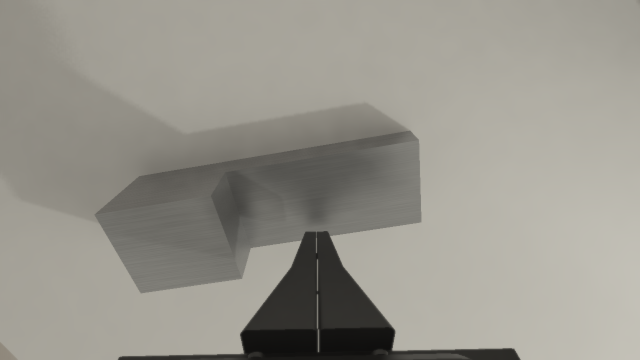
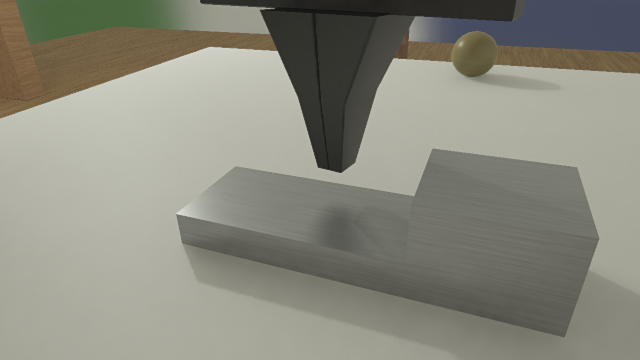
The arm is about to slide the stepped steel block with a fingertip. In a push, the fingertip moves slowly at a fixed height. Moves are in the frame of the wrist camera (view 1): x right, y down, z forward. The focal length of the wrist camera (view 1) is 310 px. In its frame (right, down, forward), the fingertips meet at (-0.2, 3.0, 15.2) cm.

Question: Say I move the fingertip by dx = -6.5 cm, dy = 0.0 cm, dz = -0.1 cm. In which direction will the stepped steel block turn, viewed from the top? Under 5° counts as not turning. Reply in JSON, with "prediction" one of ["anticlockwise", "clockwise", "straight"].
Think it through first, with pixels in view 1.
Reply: The push goes from (316, 240) to (183, 241).
In view 1, it goes mostly left.
The center of mass is at (247, 210). Projected to the push's height, it's at (241, 224).
The push's line passes below the center of mass.
Pushing left, below the center of mass, turns it clockwise.
Answer: {"prediction": "clockwise"}

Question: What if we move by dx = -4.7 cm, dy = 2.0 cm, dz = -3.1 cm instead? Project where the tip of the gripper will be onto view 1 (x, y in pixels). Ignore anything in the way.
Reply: (194, 308)
